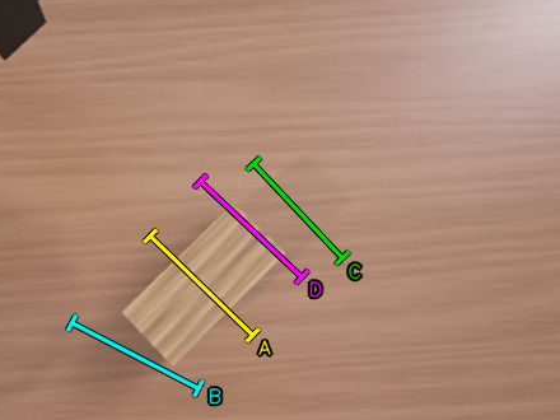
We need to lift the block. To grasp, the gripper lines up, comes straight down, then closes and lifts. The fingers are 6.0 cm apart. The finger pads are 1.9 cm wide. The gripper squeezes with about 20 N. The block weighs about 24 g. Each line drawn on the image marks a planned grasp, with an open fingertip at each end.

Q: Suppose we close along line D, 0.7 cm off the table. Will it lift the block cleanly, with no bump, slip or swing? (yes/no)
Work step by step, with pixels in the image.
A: Open fingertips: [200, 181] and [301, 277]
Way in: clear.
The fingers overlap it by 1.4 cm from their tips.
Width at the pads: 2.8 cm
Once gripped, the pads press on it head-on.
Weight: about 24 g
Center of mass: [201, 283], 2.9 cm horizontally from the middle of where it's gripped
The pads can hold that.
Answer: yes
